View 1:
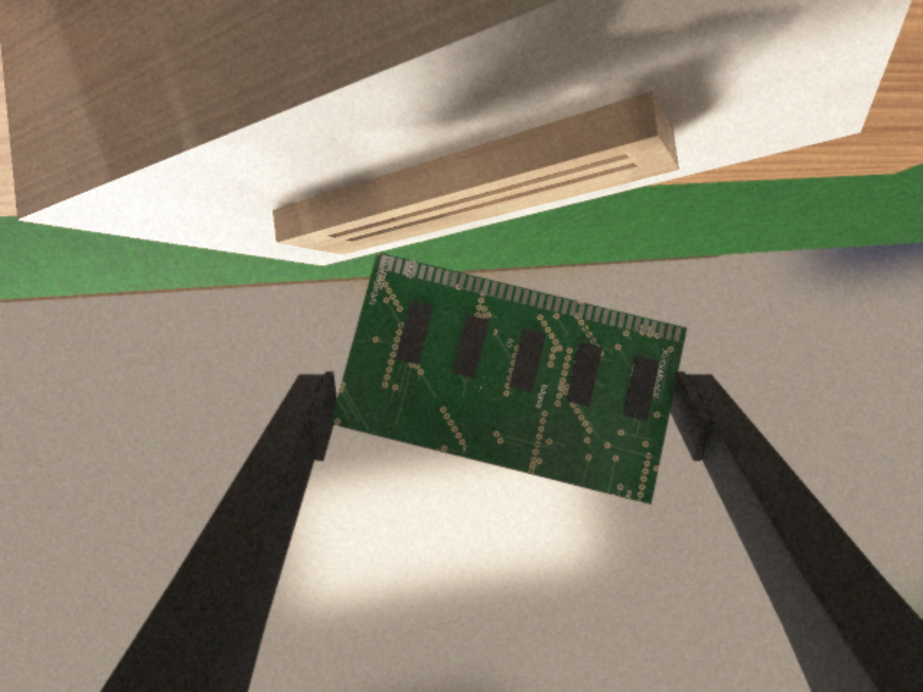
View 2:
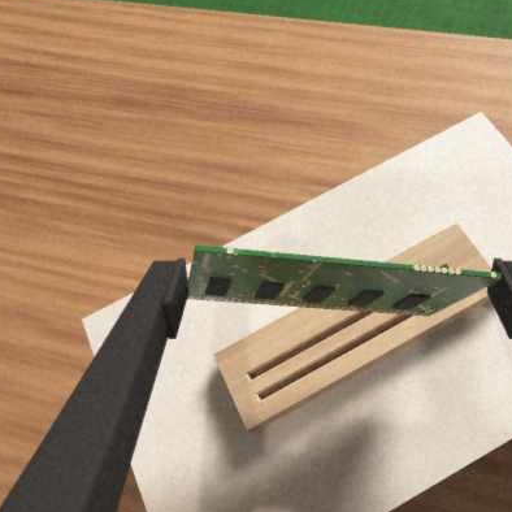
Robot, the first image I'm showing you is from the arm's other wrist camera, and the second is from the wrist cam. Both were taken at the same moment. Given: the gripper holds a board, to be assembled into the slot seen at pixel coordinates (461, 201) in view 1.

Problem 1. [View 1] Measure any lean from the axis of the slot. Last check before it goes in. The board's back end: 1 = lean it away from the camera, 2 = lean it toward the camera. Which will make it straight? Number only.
1
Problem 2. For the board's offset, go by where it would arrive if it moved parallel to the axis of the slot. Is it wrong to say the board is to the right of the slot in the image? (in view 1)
No
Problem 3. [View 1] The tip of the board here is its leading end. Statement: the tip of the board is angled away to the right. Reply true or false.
true
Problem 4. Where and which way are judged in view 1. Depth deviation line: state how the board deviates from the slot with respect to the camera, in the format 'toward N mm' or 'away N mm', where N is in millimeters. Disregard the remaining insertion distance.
away 6.4 mm
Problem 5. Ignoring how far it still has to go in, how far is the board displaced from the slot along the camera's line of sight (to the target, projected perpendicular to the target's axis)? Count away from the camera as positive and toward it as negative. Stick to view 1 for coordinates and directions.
+6.4 mm
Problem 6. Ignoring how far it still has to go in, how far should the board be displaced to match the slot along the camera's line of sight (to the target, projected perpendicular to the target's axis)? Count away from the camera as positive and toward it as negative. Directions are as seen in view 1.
-6.4 mm
